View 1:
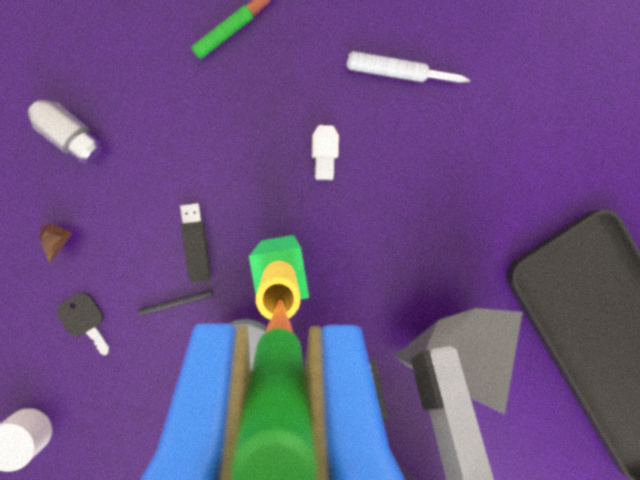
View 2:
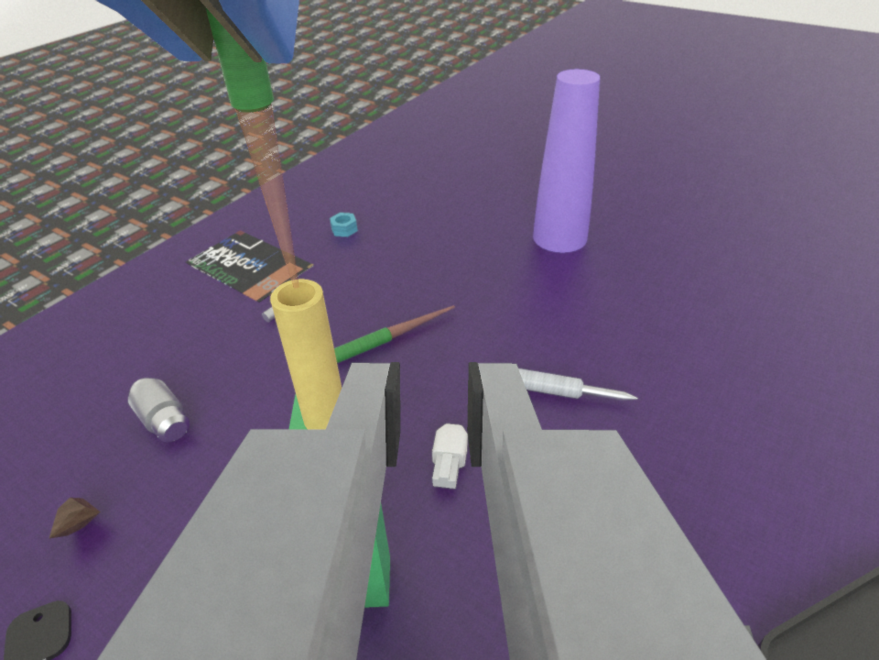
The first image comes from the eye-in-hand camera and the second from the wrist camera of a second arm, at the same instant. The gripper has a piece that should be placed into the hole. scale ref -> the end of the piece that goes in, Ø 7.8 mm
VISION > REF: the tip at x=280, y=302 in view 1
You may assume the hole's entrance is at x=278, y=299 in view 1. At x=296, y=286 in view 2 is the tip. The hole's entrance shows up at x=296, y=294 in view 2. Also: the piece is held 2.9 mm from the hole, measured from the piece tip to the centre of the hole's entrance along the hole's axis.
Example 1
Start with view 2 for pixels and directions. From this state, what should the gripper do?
It's lined up and straight, so push it straight in.
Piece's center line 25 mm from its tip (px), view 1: x=279, y=320
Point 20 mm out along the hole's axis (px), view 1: x=277, y=312
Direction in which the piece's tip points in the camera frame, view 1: [-0.08, -0.06, 1.00]
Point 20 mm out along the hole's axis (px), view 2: x=281, y=232
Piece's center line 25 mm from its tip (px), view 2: x=277, y=206
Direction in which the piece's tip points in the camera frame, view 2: [0.03, 0.75, 0.66]
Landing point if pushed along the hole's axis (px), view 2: x=298, y=295
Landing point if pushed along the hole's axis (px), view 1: x=280, y=300
